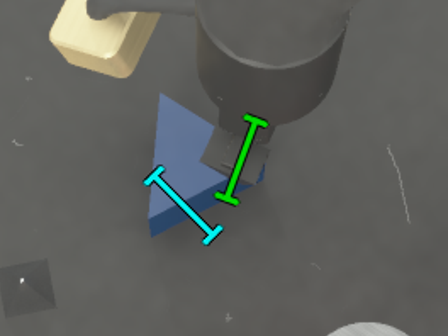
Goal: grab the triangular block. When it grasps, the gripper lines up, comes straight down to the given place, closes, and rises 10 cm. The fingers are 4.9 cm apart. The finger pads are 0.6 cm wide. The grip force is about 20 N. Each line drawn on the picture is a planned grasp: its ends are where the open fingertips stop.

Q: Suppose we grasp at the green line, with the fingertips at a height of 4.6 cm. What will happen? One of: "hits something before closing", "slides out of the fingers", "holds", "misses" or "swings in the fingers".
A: misses
